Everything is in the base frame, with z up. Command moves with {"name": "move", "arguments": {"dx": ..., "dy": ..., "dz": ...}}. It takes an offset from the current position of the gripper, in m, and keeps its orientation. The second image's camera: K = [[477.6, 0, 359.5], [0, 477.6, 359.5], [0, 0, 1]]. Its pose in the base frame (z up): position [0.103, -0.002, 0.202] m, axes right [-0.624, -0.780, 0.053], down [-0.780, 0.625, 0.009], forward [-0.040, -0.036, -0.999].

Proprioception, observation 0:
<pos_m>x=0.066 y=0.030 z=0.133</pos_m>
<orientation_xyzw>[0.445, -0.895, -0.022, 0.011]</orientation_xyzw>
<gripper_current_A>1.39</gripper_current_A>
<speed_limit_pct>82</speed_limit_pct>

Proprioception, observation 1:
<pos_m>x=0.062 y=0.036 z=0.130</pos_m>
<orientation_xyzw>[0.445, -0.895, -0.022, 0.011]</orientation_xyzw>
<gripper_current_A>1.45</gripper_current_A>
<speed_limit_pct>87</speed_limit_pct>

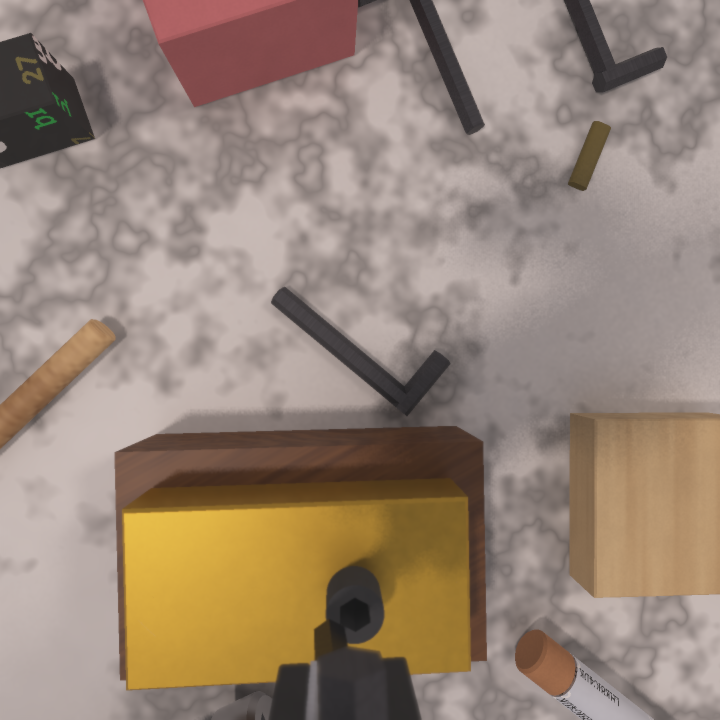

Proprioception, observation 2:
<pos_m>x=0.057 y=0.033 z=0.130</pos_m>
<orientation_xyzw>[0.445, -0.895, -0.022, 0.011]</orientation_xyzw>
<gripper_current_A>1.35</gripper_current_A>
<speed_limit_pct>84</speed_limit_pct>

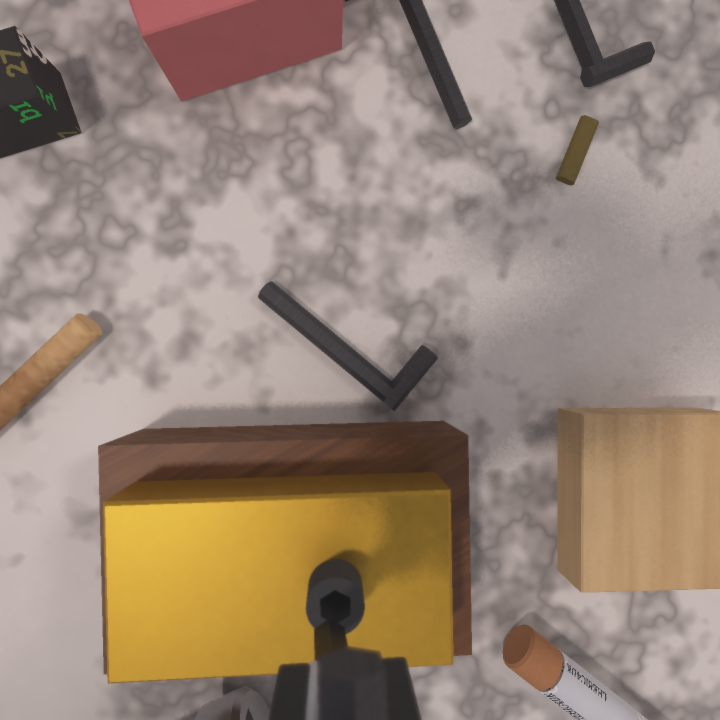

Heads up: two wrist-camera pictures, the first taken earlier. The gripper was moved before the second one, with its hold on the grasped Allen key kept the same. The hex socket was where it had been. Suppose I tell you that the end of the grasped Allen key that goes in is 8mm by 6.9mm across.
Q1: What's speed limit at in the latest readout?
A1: 84%

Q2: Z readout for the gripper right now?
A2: 0.130

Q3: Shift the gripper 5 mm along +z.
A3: {"name": "move", "arguments": {"dx": 0.000, "dy": 0.000, "dz": 0.005}}

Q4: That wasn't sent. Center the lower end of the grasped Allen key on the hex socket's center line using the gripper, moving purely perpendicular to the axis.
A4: {"name": "move", "arguments": {"dx": 0.002, "dy": -0.003, "dz": 0.000}}
